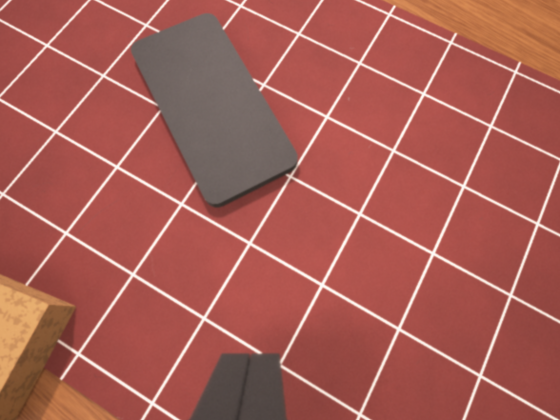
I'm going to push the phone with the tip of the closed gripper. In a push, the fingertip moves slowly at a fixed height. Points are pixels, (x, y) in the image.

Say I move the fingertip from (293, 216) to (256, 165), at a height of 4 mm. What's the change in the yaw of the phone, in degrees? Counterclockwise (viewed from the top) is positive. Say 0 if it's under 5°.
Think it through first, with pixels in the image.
In the image, it goes mostly up.
The center of mass is at (211, 103).
The push's line passes through the center of mass.
Pushing up, through the center of mass, slides it with almost no turn.
Answer: 0
